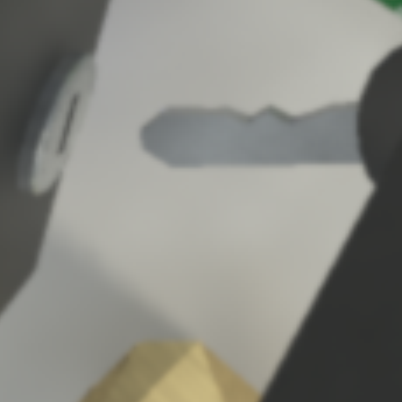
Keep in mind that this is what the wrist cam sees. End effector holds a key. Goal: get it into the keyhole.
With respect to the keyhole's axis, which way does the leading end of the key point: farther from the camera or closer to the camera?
Farther

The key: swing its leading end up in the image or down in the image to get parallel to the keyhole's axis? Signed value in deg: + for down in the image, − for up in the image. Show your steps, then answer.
Leading end at (143, 136)
20 mm back along its center line: (309, 133)
If it were straight, that would be at (305, 183)
The difference has a component of 48.3 px up in the image
At about 8.55 px/mm, that's 48.3 / 8.55 = 5.6 mm
Its back end leans asin(5.6 / 20) = 16° that way, so its leading end points down in the image
=> -16
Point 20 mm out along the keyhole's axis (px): (232, 171)
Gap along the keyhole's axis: 8.7 mm
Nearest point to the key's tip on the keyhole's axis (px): (140, 145)
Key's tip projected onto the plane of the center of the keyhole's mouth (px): (71, 115)
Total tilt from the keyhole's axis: 21°
